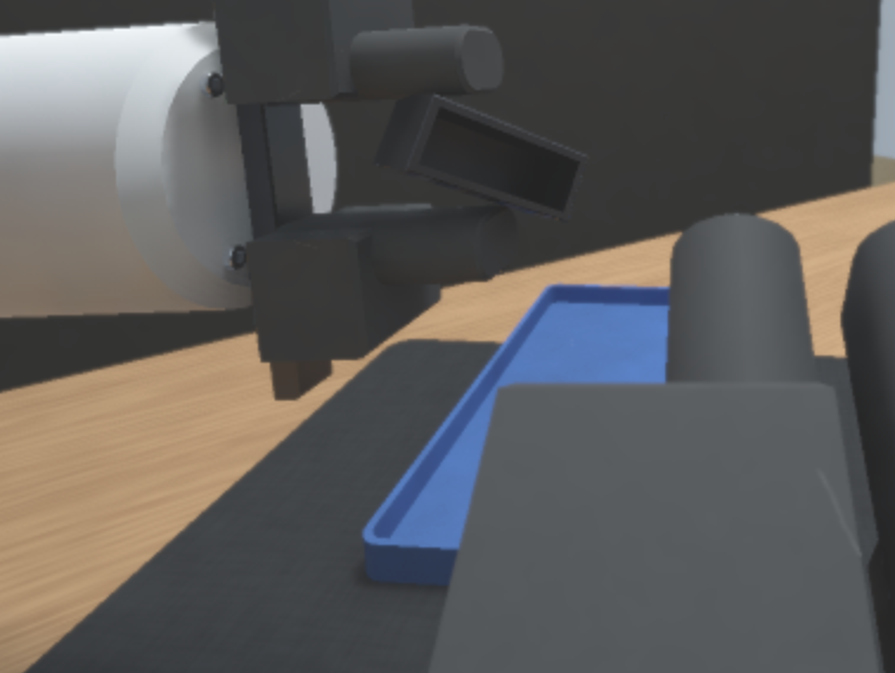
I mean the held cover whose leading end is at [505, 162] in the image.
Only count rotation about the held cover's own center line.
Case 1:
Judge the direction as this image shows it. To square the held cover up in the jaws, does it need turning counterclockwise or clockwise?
Counterclockwise

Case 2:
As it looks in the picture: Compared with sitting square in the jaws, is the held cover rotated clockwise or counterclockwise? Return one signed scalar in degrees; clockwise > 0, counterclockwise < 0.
26

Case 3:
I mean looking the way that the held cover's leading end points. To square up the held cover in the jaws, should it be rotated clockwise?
Yes
